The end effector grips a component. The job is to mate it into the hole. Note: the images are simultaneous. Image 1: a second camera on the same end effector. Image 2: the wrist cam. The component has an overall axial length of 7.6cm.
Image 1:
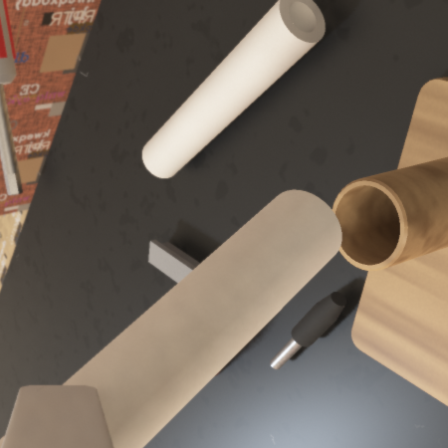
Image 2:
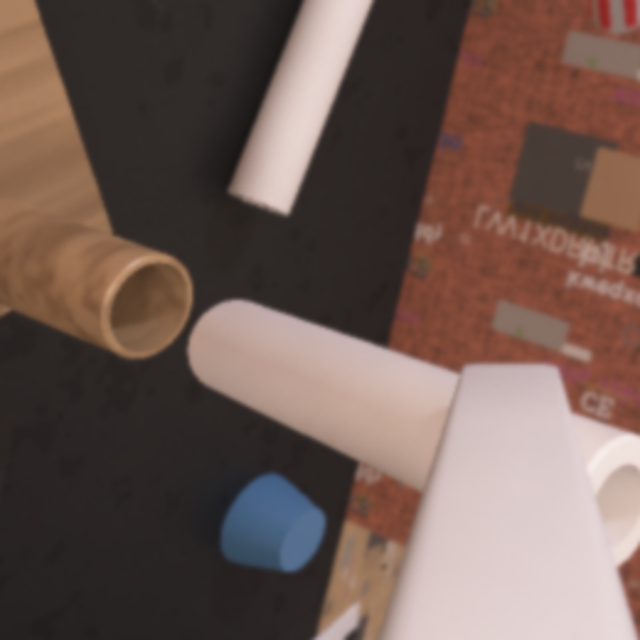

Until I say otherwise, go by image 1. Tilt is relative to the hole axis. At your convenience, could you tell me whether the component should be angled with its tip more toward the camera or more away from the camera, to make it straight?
Toward
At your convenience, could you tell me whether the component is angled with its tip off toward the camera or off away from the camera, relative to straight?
Away
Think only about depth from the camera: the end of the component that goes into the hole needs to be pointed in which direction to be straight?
Toward the camera
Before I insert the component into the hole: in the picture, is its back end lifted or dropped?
Dropped
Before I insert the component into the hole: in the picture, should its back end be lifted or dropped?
Lifted
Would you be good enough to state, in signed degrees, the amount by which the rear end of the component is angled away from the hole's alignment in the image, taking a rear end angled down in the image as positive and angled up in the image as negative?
+20.5°
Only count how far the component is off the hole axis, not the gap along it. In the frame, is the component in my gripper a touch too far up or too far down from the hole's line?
up
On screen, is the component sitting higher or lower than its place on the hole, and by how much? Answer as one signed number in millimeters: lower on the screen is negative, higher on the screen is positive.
+2.9 mm
